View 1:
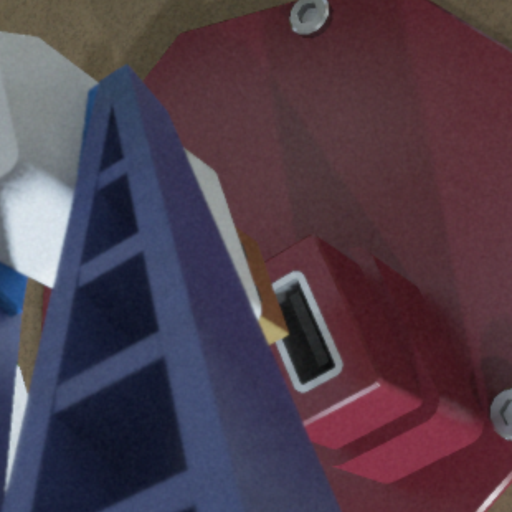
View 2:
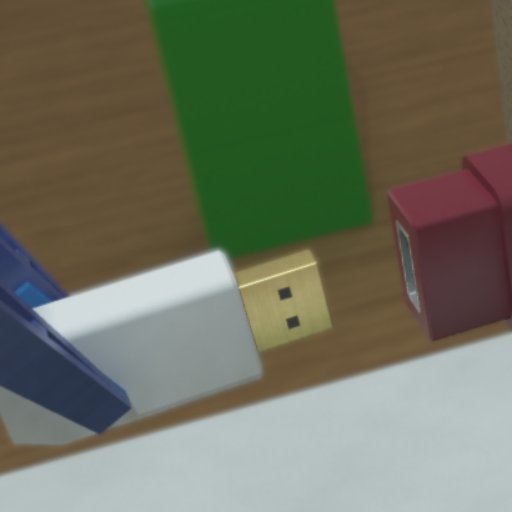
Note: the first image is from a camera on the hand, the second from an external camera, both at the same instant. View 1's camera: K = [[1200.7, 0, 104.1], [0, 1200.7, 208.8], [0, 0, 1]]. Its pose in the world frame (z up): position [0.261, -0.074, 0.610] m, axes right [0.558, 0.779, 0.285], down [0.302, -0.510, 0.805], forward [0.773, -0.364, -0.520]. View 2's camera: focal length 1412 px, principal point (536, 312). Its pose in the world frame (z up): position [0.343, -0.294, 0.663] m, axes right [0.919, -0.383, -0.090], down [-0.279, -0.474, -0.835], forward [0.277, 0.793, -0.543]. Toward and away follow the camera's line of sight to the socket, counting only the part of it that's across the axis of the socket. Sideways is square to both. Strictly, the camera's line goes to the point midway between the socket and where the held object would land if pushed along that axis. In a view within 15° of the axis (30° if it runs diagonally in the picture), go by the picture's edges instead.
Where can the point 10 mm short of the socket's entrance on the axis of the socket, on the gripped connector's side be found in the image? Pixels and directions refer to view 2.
(344, 285)
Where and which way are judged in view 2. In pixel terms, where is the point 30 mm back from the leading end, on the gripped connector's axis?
(122, 353)
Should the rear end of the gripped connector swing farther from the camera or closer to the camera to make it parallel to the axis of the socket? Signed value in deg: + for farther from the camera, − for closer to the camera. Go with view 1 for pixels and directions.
-1.9
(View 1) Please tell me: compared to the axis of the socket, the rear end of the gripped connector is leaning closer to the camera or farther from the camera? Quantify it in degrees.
Farther, 1.9 degrees
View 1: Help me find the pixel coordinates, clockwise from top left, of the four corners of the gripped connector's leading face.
(223, 259), (257, 240), (290, 335), (254, 353)
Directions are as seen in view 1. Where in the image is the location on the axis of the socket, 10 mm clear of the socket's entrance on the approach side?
(260, 310)
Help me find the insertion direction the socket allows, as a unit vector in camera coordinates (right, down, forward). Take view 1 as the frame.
[0.56, 0.30, 0.77]
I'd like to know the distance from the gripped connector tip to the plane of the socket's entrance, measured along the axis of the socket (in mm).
13.2 mm
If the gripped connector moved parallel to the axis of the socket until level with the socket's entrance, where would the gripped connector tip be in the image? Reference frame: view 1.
(307, 323)
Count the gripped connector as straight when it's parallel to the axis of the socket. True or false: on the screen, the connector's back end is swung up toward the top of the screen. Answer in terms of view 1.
True
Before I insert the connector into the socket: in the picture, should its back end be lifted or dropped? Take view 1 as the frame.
Dropped
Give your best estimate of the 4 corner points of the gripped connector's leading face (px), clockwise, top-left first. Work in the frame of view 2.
(309, 247), (317, 262), (334, 328), (326, 312)
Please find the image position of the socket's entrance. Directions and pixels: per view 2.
(408, 266)
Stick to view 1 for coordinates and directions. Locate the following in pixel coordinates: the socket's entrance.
(299, 330)
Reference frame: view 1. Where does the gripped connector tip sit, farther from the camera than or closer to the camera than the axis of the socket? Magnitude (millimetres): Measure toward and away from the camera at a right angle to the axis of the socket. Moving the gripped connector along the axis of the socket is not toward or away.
Closer, 0.6 mm
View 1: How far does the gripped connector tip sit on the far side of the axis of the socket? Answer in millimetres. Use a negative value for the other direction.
-0.6
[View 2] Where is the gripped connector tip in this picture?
(322, 288)
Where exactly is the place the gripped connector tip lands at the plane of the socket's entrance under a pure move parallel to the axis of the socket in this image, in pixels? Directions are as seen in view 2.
(406, 264)
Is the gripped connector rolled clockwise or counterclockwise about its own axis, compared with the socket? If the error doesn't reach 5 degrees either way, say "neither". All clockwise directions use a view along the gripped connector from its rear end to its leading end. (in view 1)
neither
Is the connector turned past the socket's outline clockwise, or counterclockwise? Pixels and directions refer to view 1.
clockwise
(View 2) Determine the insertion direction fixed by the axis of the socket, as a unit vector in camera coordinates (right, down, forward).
[0.92, -0.28, 0.28]
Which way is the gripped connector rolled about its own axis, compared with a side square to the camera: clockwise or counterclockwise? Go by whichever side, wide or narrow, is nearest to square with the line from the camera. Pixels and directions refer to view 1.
Clockwise
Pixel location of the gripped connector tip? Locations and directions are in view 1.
(255, 295)
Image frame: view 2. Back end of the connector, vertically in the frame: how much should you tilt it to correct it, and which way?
2.1°, up
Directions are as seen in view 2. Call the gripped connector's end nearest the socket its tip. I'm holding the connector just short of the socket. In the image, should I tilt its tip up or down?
Down
